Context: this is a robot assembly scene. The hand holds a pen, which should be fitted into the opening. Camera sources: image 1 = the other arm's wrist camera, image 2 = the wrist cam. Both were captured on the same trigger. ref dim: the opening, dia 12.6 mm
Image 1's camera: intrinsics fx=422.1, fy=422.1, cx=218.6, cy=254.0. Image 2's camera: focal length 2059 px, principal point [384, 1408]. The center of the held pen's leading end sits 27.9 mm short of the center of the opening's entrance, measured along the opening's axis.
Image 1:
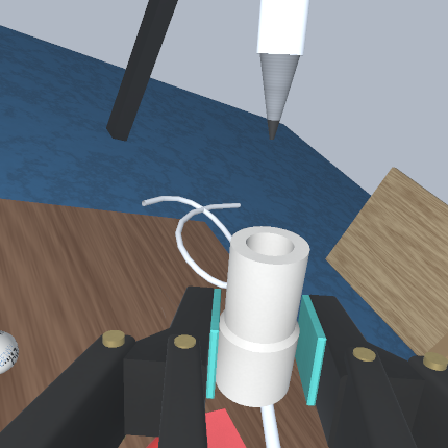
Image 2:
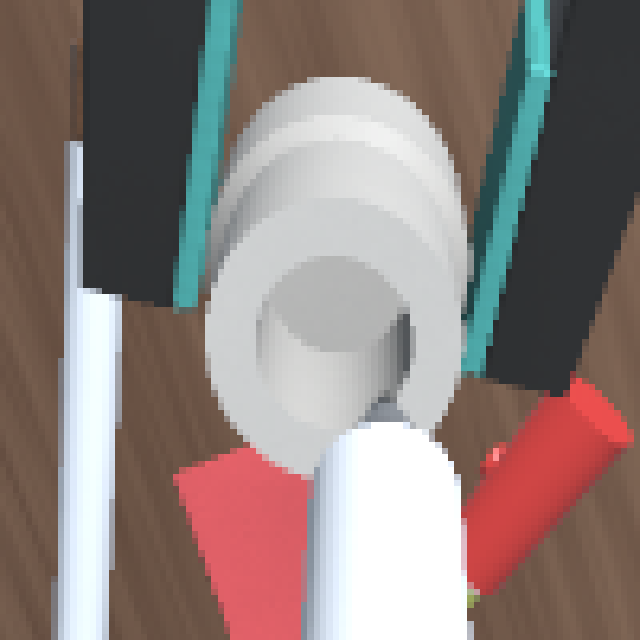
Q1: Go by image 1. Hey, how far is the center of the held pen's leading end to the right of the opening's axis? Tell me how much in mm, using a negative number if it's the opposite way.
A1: -3

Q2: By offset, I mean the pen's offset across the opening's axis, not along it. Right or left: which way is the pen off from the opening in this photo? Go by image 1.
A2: It's off to the left.

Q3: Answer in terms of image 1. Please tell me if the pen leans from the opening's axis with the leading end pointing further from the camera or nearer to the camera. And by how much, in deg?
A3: 5° nearer

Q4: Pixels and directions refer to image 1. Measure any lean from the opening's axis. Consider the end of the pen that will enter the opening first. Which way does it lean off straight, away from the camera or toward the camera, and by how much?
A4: Toward the camera, 5°

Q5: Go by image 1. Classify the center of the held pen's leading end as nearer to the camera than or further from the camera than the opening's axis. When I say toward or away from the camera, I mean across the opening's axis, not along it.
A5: Nearer

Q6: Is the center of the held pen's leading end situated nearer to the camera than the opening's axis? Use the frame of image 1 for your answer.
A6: Yes
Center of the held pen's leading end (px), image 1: [271, 139]
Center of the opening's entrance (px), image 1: [269, 243]
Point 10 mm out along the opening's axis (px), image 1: [274, 208]
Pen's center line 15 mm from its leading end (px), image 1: [279, 64]
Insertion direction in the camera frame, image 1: [-0.06, 0.86, 0.50]
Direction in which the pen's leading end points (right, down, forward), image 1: [-0.05, 0.91, 0.41]
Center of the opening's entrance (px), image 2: [334, 344]
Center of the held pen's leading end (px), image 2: [384, 399]
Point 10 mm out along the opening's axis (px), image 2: [332, 378]
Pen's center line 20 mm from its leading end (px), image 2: [384, 521]
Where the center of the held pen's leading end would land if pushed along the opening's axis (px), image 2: [382, 302]
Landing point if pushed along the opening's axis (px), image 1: [258, 250]
